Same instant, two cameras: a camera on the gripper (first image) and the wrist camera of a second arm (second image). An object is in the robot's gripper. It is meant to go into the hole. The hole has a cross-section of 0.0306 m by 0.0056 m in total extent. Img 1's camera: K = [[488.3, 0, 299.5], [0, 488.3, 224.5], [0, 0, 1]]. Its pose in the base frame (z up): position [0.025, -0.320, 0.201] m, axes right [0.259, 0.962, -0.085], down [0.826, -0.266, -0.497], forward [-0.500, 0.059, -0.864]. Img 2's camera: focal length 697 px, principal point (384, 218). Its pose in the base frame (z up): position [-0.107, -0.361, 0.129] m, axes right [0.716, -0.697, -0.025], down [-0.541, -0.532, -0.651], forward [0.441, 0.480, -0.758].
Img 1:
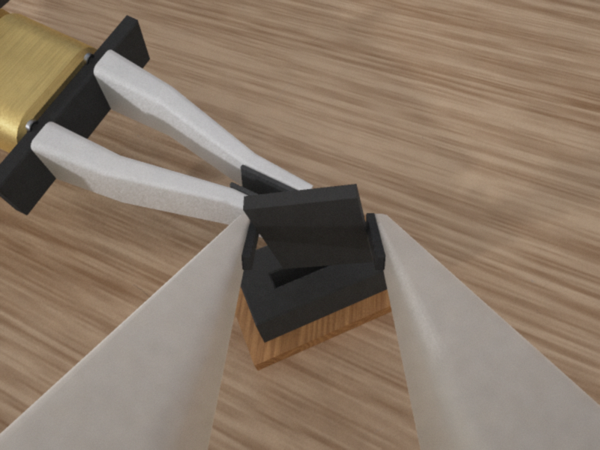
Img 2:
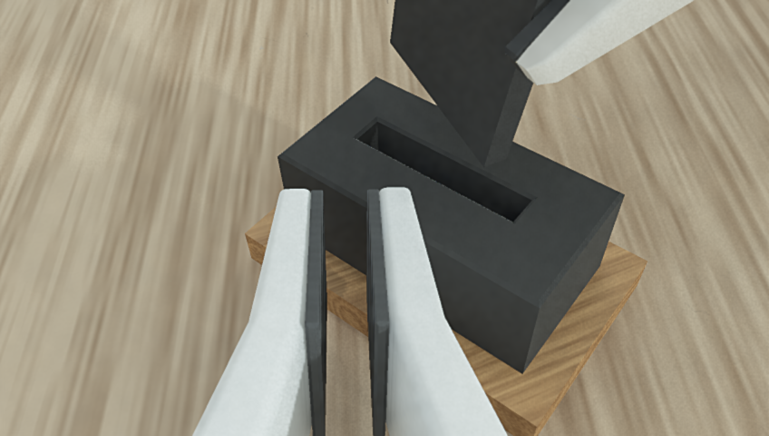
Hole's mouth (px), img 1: (314, 263)
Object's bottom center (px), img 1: (327, 260)
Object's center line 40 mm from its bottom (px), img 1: (300, 199)
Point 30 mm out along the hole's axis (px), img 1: (307, 218)
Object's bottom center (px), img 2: (444, 98)
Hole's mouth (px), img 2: (440, 166)
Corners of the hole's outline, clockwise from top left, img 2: (356, 137), (377, 119), (532, 197), (513, 220)
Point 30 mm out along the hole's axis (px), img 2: (449, 1)
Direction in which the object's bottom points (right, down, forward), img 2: [-0.09, 0.57, 0.81]
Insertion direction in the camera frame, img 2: [0.02, 0.65, 0.76]
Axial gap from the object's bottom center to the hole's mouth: 9 mm
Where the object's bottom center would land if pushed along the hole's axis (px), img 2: (442, 141)
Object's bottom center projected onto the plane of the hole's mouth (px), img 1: (328, 271)

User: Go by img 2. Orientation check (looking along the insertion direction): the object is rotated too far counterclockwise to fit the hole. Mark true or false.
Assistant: False

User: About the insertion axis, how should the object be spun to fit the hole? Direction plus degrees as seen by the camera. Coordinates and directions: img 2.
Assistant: CCW 24°

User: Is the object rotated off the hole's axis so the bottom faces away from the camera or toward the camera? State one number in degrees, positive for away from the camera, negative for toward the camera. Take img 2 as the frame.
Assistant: +5

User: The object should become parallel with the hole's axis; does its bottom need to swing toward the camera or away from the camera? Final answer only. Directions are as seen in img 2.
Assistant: Toward

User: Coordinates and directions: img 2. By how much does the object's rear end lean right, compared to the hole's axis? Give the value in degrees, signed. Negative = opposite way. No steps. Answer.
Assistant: +7

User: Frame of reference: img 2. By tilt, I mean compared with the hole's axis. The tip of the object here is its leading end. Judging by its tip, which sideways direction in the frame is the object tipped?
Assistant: Left

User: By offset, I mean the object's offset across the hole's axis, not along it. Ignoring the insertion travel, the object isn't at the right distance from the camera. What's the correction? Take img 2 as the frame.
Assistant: Bring it closer to the camera.

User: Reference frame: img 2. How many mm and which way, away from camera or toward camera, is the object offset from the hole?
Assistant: 6 mm away from the camera.
